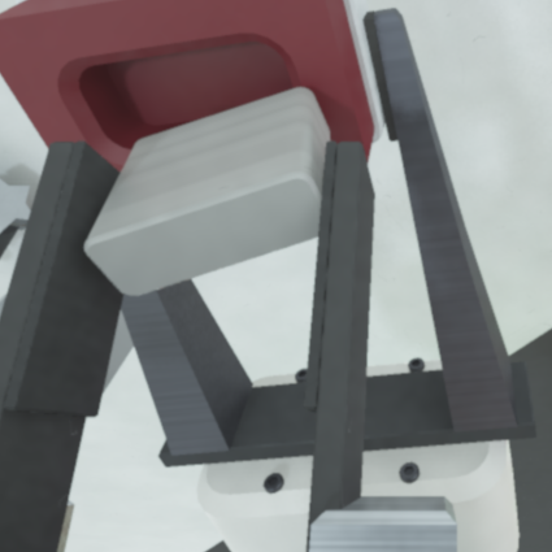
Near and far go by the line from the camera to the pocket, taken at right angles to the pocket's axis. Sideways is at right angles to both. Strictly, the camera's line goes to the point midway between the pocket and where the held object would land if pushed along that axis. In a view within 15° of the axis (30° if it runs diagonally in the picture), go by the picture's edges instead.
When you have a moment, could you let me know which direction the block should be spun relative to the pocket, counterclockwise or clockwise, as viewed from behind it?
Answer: Clockwise
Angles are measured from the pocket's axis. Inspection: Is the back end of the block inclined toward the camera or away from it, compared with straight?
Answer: The back end is inclined 7° toward the camera.
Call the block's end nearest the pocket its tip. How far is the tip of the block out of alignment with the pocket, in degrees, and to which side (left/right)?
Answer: 8 degrees, left
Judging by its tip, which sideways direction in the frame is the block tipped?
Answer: Left
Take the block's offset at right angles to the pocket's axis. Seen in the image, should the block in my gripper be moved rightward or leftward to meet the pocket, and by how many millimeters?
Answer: Leftward, 8.4 mm
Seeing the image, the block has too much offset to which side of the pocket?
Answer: The right
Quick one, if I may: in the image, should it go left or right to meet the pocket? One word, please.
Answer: left
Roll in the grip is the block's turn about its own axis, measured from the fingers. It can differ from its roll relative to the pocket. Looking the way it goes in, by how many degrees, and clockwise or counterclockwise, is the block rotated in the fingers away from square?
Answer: It's rotated 15° counterclockwise away from square.
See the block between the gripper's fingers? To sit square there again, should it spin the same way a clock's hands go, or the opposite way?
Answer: It should spin the same way as a clock's hands, by 15°.
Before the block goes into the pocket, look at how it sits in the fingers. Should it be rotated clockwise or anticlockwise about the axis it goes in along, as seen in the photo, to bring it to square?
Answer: It should be rotated clockwise.
